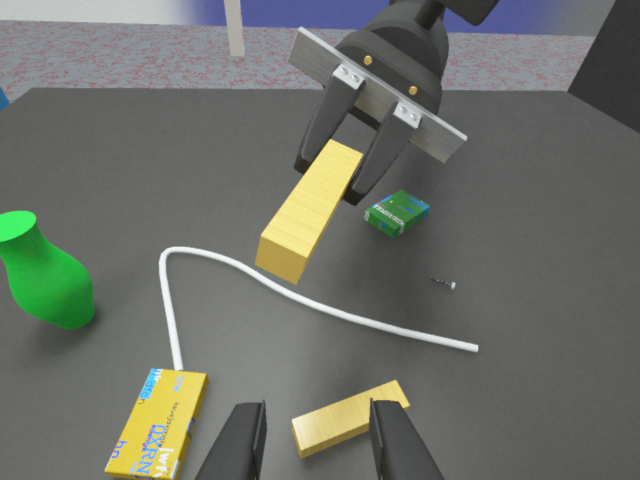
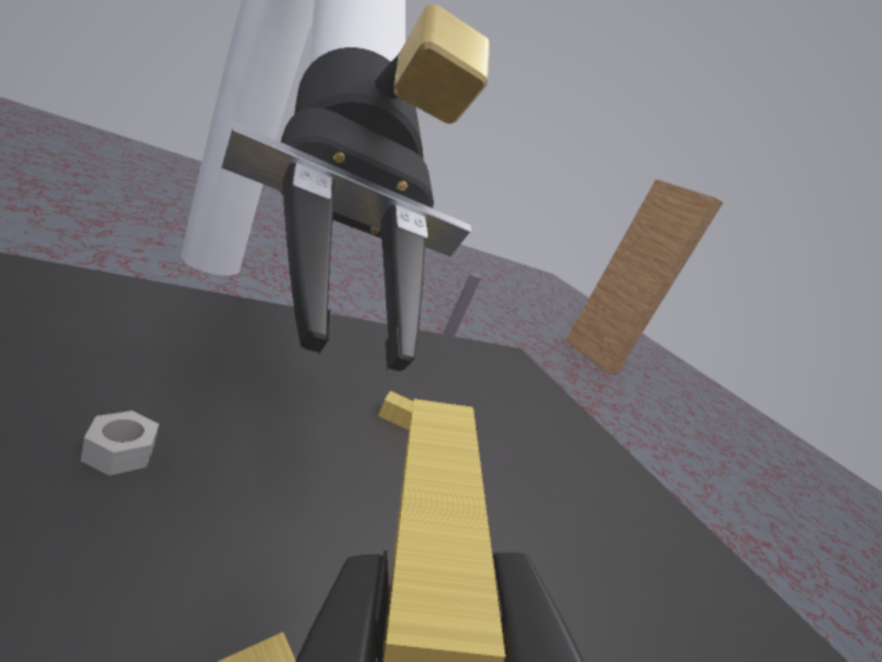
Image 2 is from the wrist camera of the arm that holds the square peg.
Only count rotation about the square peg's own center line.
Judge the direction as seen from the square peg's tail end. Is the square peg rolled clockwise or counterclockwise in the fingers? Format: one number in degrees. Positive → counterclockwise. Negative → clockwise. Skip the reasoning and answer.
-9.4
